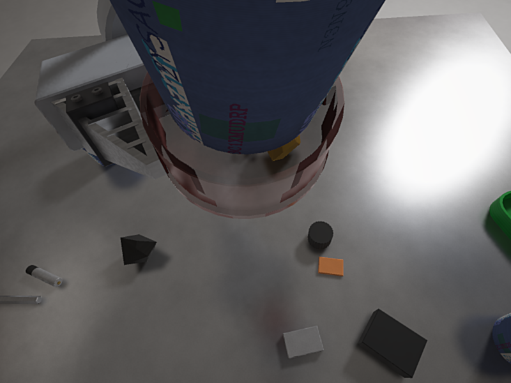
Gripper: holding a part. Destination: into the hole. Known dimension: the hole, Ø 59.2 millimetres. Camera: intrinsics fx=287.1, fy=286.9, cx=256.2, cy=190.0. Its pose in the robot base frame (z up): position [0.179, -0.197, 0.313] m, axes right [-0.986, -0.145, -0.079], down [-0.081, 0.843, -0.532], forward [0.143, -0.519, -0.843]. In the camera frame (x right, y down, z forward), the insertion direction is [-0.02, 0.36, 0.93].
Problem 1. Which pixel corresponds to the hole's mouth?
(242, 91)
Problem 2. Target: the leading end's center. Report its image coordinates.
(242, 86)
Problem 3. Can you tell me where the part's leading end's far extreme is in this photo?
(240, 29)
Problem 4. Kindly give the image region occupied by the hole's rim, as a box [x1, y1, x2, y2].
[147, 22, 336, 178]
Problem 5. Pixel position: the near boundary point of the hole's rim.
(246, 178)
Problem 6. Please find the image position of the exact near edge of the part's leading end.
(245, 154)
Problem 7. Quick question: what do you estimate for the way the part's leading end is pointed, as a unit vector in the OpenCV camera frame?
[-0.07, 0.36, 0.93]
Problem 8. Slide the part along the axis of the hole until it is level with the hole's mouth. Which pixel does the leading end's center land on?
(242, 91)
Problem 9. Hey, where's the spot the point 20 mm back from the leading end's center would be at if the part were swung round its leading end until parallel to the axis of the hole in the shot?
(240, 27)
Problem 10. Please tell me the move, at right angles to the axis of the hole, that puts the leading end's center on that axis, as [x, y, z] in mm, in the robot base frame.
[0.0, 0.0, 0.0]
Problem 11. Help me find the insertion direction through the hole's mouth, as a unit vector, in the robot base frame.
[0.12, -0.18, -0.98]
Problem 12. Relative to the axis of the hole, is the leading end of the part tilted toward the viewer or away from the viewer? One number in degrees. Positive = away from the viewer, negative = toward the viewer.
0
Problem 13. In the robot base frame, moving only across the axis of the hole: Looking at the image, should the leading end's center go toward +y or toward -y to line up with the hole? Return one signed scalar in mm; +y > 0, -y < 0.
0.0
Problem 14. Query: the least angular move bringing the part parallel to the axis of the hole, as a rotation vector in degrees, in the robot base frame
[0, 3, -1]
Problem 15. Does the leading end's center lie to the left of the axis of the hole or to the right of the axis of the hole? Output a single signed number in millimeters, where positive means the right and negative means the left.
0.0
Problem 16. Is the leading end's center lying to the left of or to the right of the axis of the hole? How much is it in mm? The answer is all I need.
0.0 mm
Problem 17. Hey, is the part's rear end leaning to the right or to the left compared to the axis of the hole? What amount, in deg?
Right, 3 deg
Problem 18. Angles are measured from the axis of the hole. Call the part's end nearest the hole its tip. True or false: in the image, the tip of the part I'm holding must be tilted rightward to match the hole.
True
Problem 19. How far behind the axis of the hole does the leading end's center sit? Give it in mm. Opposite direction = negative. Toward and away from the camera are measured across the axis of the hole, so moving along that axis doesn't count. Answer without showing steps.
0.0
